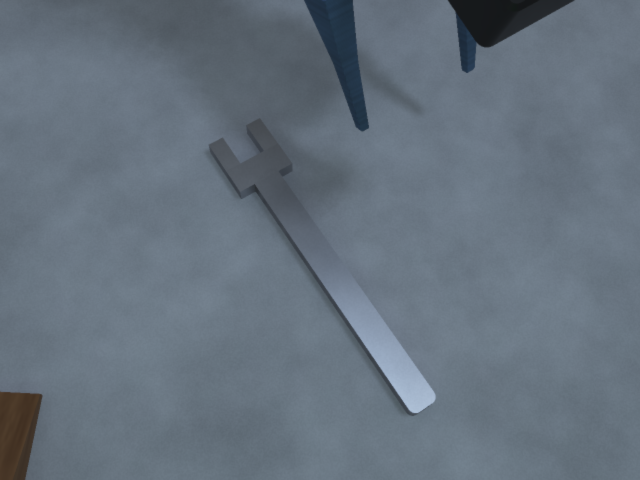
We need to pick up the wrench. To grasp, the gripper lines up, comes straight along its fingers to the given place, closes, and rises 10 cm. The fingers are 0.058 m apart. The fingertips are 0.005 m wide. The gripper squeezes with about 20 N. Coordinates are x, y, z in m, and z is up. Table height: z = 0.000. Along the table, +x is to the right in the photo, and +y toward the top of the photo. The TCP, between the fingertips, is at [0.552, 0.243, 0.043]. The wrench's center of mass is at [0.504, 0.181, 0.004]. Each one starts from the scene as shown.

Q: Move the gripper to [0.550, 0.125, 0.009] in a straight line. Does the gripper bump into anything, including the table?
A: No.

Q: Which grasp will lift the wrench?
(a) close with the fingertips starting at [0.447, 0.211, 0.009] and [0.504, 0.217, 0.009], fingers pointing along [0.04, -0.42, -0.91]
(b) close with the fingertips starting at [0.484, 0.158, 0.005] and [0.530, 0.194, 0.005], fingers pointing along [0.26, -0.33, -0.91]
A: (b)

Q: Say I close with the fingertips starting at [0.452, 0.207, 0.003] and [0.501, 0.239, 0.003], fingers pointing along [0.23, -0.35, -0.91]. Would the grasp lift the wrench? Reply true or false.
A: true
